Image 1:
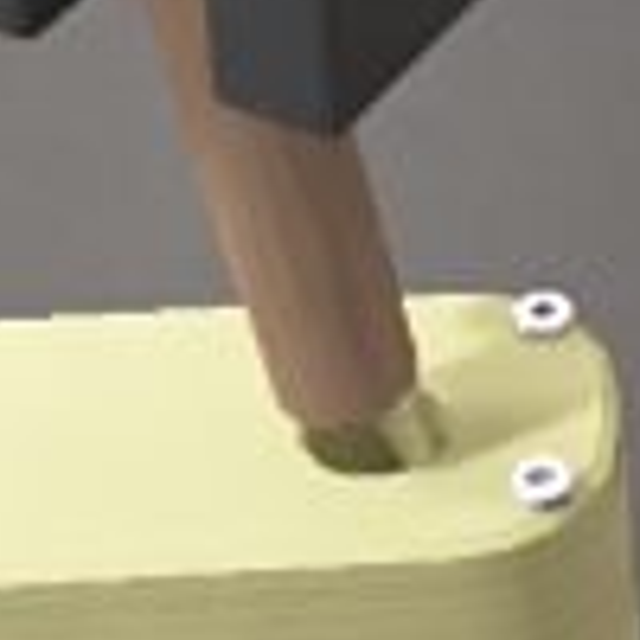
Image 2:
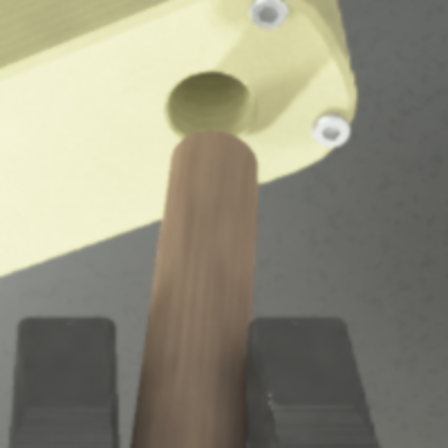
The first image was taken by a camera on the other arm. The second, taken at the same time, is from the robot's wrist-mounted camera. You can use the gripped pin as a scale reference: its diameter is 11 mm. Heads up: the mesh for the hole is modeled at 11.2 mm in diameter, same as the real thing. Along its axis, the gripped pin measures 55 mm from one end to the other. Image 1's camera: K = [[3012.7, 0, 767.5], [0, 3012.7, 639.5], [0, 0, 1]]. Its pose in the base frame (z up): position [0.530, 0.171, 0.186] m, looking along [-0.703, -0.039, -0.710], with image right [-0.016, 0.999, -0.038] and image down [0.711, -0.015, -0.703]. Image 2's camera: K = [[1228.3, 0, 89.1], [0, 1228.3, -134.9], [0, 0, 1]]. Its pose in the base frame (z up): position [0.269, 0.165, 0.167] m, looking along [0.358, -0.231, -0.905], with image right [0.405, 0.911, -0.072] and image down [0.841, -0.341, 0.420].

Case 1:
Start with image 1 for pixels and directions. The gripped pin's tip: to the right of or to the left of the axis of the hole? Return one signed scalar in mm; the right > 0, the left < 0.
-1.5

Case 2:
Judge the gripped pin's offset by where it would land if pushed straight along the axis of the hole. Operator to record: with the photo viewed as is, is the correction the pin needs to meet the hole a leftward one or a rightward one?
Rightward

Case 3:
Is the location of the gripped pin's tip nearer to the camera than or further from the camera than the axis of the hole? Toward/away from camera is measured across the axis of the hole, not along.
nearer

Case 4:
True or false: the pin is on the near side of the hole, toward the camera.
True

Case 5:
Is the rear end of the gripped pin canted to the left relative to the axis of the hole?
yes

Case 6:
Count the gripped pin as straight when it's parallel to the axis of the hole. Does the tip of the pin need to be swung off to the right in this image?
No.
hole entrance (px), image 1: (376, 423)
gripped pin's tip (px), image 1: (349, 387)
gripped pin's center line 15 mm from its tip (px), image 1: (300, 227)
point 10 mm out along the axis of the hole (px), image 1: (358, 320)
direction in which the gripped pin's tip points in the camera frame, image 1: [0.13, 0.69, 0.71]
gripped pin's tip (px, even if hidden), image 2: (214, 159)
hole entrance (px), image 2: (210, 109)
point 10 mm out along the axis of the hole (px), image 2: (212, 159)
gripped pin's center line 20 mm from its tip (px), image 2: (203, 281)
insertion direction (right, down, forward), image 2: [0.07, -0.42, 0.90]
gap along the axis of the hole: 6.2 mm
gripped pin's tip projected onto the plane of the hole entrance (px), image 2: (213, 129)
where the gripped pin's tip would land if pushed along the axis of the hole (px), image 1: (361, 450)
